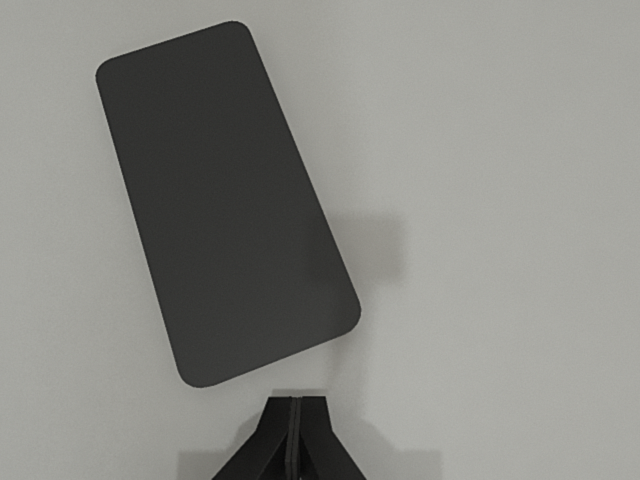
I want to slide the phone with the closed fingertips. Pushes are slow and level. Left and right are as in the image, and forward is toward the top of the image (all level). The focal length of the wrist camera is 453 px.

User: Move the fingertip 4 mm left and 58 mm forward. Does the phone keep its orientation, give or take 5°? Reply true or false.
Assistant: false
